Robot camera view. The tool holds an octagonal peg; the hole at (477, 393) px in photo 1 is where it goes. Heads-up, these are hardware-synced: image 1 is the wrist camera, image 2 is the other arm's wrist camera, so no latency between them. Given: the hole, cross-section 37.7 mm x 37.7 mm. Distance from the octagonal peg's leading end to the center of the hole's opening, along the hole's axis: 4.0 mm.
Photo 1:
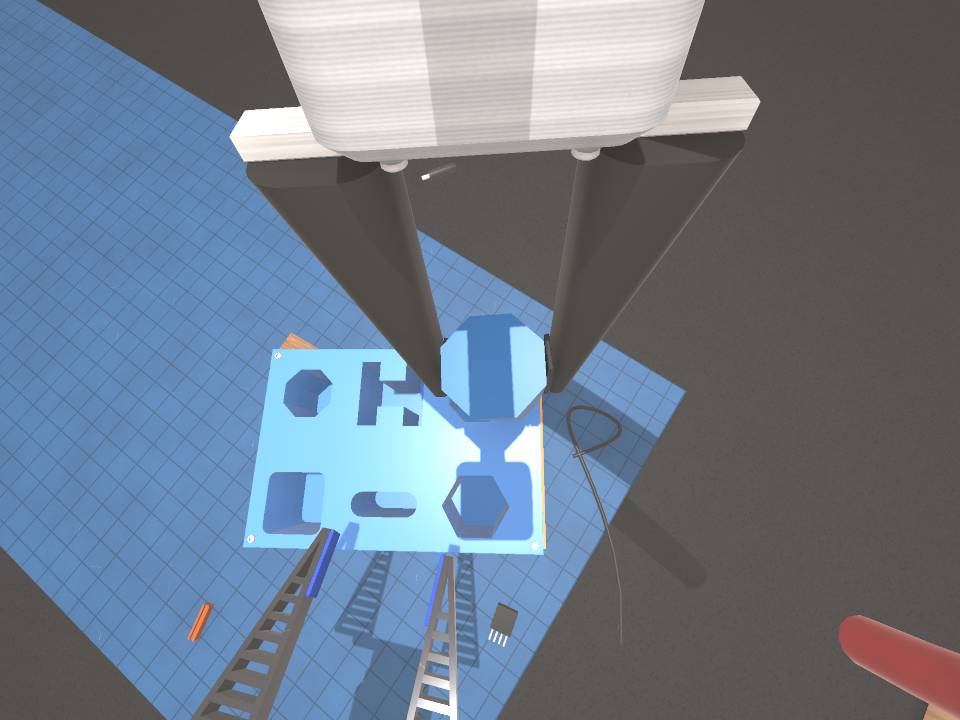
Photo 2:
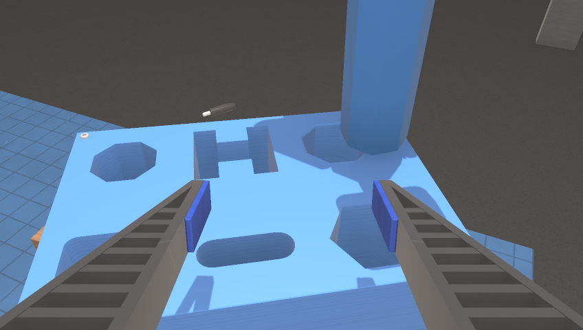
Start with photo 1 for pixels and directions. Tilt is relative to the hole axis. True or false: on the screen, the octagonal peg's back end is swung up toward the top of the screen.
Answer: False
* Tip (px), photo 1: (510, 392)
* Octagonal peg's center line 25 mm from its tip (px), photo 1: (508, 390)
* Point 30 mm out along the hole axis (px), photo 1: (474, 385)
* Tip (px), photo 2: (373, 132)
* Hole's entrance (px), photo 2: (335, 141)
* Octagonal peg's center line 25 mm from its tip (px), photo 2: (377, 98)
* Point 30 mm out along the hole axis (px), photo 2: (339, 97)
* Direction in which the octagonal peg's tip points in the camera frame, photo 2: [0.03, 0.70, 0.71]
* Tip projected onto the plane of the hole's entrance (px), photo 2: (372, 137)
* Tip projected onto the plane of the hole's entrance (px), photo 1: (510, 393)

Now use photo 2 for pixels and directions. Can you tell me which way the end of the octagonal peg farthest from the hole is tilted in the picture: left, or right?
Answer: Left

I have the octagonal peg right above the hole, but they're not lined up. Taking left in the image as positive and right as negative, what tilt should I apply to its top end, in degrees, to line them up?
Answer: -1.7°

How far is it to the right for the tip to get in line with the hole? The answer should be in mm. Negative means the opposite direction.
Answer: -21.7

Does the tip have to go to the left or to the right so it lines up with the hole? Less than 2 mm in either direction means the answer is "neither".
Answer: Left
